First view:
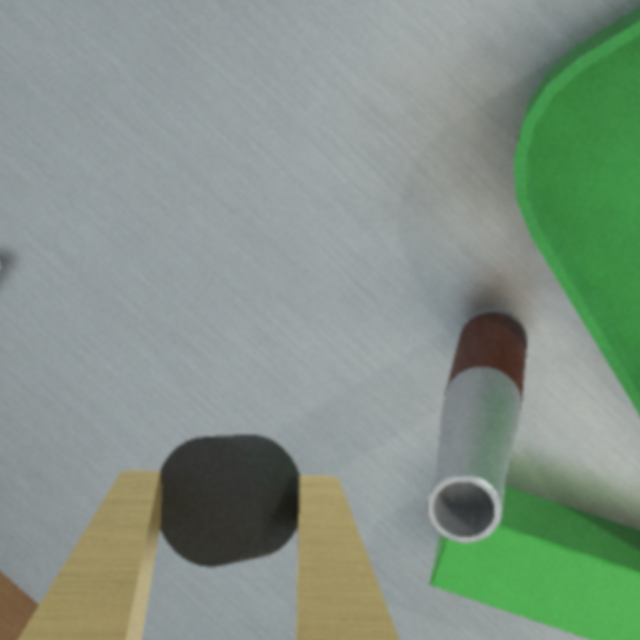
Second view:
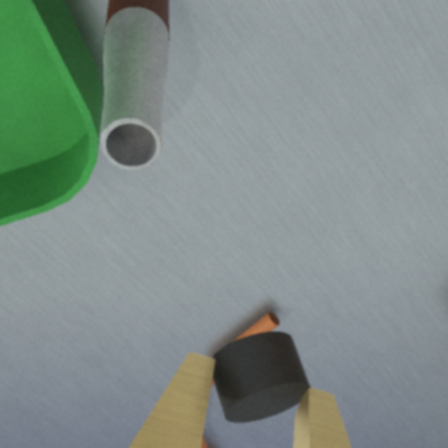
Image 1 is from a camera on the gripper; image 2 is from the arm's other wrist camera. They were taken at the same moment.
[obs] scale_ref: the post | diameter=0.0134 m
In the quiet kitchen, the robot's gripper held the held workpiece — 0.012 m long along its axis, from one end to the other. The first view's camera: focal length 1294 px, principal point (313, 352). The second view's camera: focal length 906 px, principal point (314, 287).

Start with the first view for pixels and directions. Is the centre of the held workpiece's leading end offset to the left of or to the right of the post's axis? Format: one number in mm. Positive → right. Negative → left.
-33.3

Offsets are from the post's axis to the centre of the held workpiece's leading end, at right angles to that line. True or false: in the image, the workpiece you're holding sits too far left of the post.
True

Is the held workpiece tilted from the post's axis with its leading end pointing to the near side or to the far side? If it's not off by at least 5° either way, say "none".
Far side

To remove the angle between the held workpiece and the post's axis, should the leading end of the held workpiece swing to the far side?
No

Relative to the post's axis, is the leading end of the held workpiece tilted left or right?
Right

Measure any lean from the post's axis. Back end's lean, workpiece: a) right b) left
b

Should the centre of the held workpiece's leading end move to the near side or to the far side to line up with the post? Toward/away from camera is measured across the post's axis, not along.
Far side
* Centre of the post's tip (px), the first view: (464, 509)
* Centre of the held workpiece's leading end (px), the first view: (251, 495)
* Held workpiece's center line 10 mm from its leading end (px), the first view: (214, 500)
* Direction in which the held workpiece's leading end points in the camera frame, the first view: [0.48, 0.03, 0.88]
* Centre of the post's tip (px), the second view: (131, 145)
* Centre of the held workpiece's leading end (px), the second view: (250, 351)
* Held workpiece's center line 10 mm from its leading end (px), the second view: (265, 395)
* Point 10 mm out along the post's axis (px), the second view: (129, 170)
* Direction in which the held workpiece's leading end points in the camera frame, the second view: [-0.33, -0.85, 0.40]
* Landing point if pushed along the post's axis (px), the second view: (238, 234)
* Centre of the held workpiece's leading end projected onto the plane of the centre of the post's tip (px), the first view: (303, 400)

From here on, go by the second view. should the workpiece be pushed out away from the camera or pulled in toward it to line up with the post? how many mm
pulled in toward the camera, 25.2 mm
